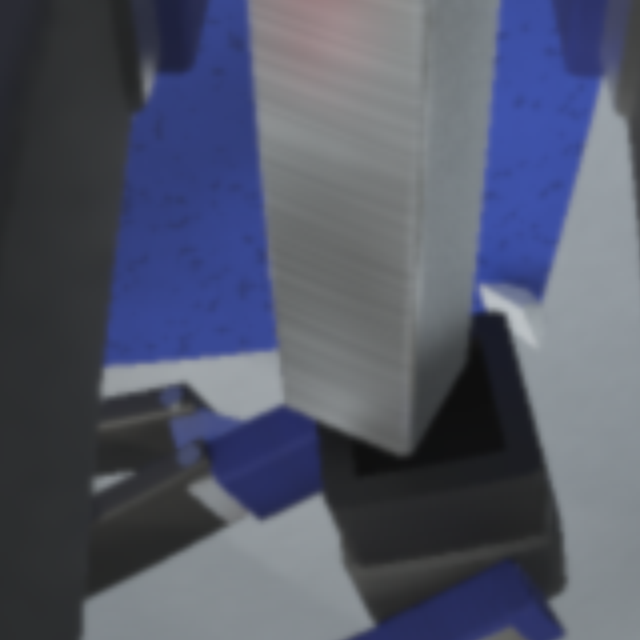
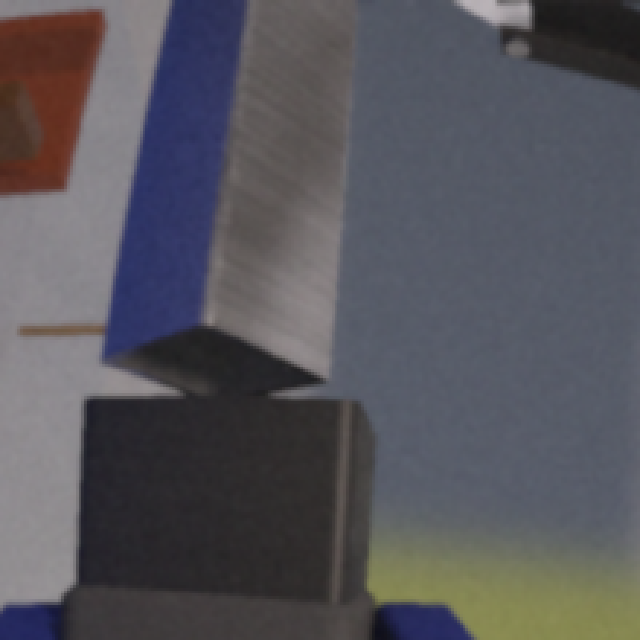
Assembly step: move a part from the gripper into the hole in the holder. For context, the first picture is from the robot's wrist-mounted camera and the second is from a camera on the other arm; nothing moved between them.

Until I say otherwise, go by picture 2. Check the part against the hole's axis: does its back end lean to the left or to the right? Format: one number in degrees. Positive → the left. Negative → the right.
-3

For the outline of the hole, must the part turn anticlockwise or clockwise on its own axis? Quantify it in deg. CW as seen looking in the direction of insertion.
Anticlockwise, 34°

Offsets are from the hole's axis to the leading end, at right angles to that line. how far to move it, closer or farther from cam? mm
farther, 4.5 mm

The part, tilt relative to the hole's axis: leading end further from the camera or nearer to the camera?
Nearer

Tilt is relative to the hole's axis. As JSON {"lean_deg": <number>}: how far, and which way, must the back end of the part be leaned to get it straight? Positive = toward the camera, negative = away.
{"lean_deg": 9}
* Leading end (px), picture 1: (376, 379)
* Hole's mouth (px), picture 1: (420, 405)
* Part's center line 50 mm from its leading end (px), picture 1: (377, 135)
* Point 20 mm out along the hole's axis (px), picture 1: (400, 328)
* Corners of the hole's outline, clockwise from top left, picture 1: (341, 361), (480, 336), (507, 450), (355, 478)
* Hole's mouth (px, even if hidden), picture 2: (244, 416)
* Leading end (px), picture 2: (212, 369)
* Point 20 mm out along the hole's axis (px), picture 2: (253, 264)
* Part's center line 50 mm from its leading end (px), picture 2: (255, 59)
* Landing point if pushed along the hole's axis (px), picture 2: (210, 409)
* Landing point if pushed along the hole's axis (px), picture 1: (381, 396)
